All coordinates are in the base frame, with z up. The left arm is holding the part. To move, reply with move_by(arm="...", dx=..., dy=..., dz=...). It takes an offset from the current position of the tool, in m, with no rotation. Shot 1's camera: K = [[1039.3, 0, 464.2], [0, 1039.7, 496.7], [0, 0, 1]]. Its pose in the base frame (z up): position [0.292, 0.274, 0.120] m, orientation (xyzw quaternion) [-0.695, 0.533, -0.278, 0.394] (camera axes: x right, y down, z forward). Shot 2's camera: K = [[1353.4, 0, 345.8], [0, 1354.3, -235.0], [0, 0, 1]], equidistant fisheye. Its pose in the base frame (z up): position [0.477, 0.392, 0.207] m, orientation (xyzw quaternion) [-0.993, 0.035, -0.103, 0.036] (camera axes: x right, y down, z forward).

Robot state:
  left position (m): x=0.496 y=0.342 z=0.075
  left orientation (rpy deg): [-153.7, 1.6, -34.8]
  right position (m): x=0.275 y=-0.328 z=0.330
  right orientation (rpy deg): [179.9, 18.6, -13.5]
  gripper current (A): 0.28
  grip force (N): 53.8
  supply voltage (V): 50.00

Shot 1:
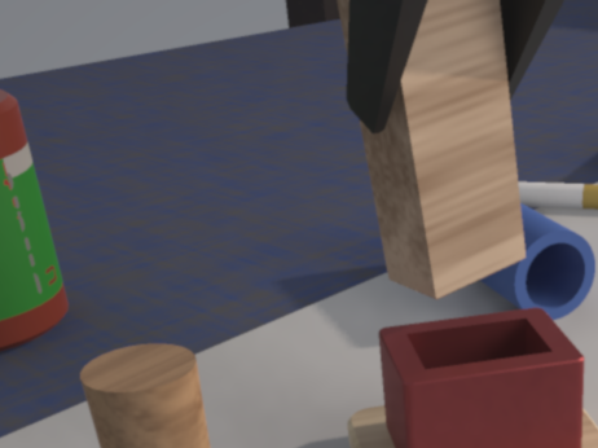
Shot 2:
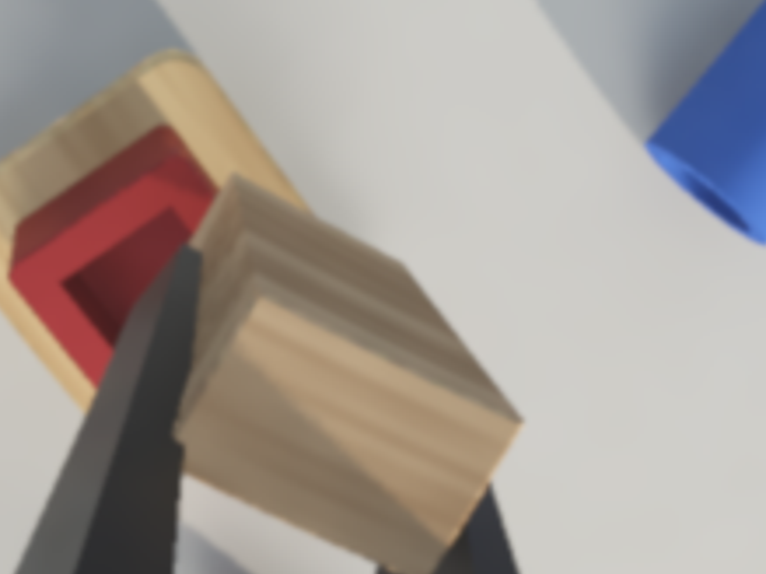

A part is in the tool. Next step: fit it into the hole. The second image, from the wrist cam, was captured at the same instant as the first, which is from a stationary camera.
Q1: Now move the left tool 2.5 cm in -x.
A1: move_by(arm="left", dx=-0.025, dy=0.000, dz=0.000)

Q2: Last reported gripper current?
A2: 0.28 A
